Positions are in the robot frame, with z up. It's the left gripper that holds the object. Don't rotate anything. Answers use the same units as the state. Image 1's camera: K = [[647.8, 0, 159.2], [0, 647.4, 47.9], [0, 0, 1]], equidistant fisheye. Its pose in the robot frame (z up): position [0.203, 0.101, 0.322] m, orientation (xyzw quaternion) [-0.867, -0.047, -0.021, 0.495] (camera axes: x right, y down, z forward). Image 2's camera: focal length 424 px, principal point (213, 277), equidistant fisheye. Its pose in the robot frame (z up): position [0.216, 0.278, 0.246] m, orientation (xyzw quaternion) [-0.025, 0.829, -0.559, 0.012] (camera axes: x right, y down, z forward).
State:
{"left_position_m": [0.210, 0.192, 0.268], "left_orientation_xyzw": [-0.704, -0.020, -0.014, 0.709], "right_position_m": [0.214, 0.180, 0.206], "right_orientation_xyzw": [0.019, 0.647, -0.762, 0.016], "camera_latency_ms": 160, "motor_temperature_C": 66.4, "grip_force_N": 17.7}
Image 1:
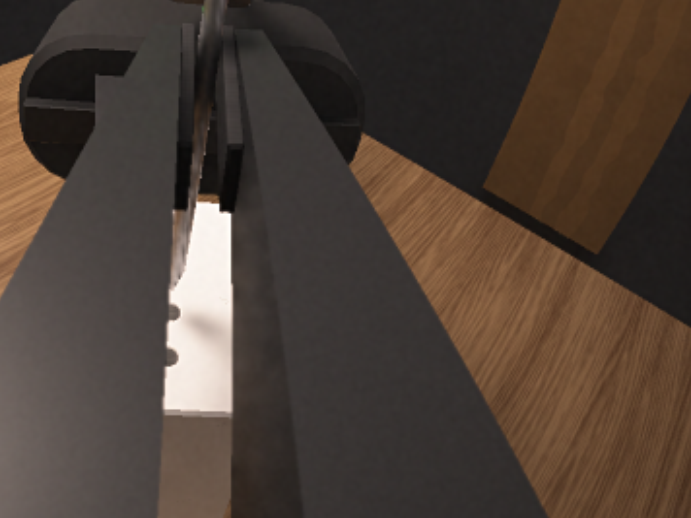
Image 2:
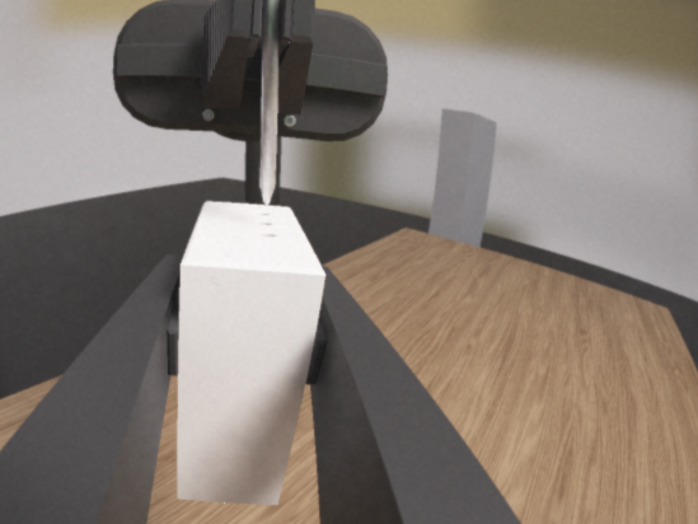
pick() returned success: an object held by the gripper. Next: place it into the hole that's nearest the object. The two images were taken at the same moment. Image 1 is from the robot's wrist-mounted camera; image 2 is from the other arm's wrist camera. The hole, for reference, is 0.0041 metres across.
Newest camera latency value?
160 ms

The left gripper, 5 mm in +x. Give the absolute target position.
[0.215, 0.192, 0.268]
